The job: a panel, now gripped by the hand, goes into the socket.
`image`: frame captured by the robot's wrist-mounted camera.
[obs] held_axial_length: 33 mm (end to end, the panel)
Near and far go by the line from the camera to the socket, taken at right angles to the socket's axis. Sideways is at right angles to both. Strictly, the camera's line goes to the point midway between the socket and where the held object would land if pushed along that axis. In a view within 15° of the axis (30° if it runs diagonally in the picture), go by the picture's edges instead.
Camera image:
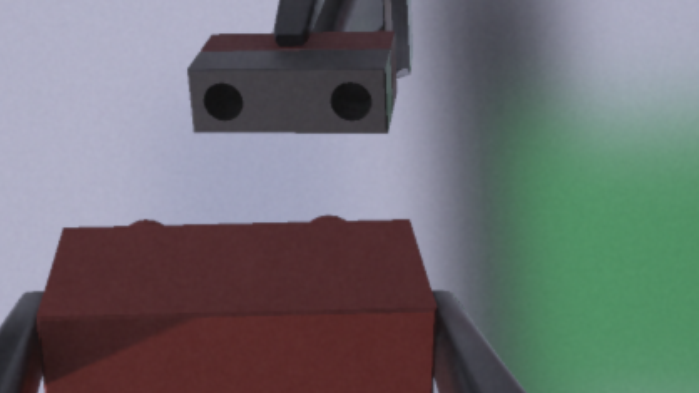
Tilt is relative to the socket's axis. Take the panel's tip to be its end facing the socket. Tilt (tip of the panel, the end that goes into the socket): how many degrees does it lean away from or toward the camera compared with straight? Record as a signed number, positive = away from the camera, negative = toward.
5°
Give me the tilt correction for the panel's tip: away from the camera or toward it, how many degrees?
Toward the camera, 5°
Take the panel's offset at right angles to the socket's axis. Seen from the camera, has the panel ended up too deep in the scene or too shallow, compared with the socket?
Too shallow
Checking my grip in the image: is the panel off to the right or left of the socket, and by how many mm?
Right, 2 mm
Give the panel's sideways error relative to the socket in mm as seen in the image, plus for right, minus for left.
+2 mm
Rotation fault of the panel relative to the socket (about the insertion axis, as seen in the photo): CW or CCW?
CW
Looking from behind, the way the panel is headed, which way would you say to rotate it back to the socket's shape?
Counterclockwise.
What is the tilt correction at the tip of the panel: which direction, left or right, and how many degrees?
Right, 11°
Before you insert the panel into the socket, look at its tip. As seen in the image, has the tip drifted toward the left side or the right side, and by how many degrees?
The left side, 11 degrees
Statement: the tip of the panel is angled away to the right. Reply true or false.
false
